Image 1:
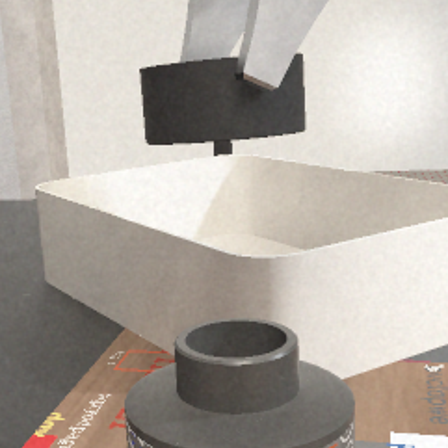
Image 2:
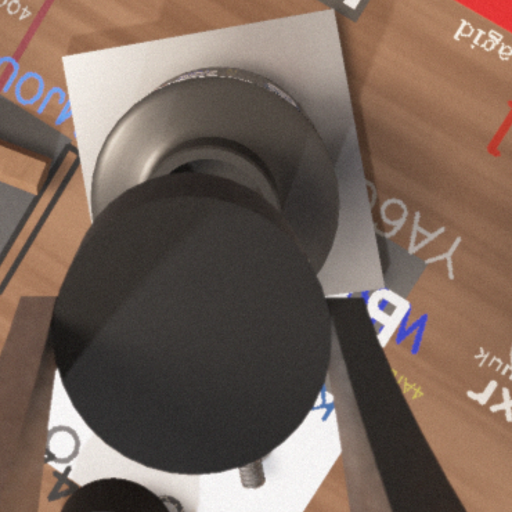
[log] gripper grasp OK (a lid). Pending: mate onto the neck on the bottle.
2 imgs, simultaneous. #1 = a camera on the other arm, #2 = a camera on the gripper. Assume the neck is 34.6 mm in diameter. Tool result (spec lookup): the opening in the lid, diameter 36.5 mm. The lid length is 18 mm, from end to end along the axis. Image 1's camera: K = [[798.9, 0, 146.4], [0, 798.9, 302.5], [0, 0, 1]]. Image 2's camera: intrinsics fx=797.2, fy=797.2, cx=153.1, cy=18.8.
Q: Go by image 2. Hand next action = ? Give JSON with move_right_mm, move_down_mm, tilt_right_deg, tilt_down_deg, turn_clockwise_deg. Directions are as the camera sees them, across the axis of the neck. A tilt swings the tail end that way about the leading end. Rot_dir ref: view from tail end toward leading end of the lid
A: {"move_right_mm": 0.0, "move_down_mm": 1.2, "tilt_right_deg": -5, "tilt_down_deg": 0, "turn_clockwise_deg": 0}
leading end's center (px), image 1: (224,137)
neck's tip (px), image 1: (235,338)
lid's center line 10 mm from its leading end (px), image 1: (222,96)
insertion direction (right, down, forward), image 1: [0.06, 0.95, 0.32]
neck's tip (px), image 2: (208,218)
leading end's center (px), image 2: (190,292)
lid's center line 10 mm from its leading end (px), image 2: (190,314)
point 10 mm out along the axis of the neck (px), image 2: (206,229)
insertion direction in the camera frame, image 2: [0.12, 0.00, 0.99]
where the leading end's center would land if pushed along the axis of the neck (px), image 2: (208,213)
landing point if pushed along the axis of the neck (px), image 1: (231,338)

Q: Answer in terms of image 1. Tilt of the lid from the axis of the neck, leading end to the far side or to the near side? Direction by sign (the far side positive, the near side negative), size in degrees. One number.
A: -4.4

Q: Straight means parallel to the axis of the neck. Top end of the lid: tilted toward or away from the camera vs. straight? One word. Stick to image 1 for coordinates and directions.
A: away
